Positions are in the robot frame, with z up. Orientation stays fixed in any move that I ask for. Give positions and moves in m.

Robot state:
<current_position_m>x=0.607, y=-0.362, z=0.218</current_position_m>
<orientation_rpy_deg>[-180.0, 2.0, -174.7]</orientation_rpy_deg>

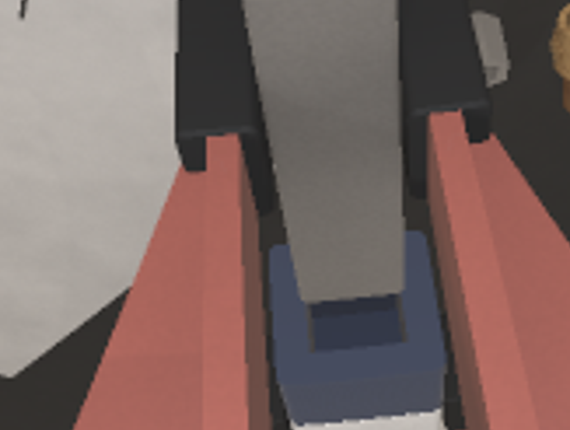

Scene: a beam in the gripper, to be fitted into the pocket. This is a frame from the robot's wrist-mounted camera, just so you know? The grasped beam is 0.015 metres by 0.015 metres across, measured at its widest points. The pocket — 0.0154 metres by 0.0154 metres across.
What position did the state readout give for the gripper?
x=0.607, y=-0.362, z=0.218
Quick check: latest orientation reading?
[-180.0, 2.0, -174.7]
